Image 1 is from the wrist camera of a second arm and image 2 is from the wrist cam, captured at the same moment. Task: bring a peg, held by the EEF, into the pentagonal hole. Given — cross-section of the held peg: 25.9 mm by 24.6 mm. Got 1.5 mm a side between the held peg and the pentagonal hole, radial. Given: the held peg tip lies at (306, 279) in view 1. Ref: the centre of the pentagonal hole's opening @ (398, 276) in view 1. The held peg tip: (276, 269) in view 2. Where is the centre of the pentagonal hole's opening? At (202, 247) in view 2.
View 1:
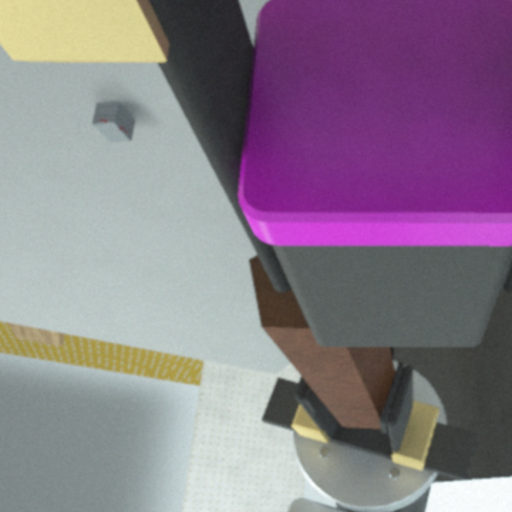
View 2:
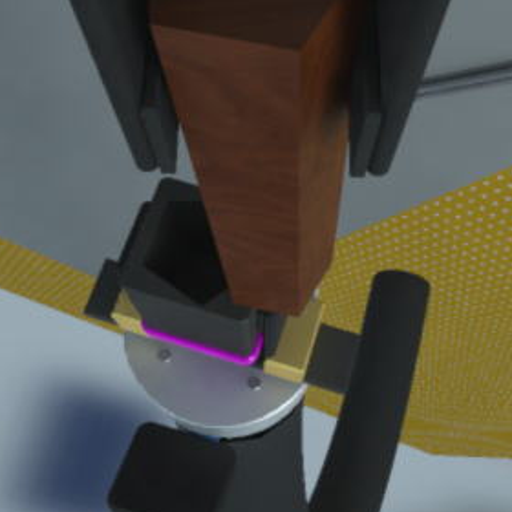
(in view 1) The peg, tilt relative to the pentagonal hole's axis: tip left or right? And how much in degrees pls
left, 3°
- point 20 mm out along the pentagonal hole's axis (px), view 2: (194, 211)
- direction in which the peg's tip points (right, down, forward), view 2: [0.01, 0.31, 0.95]
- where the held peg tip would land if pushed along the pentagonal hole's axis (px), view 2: (276, 270)
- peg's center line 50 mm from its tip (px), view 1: (347, 363)
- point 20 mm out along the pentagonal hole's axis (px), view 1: (400, 318)
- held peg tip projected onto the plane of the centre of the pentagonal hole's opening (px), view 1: (305, 277)
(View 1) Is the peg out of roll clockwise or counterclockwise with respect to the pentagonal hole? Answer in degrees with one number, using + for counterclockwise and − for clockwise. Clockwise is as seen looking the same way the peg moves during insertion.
22
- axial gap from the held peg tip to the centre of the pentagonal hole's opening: 1 mm
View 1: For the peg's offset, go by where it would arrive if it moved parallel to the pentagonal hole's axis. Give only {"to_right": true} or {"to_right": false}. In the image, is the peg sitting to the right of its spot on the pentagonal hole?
{"to_right": false}
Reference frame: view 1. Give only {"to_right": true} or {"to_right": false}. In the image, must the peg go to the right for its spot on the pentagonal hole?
{"to_right": true}
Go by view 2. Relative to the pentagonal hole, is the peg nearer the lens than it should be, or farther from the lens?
Nearer
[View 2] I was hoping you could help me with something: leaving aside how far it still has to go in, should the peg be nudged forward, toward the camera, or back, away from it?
back
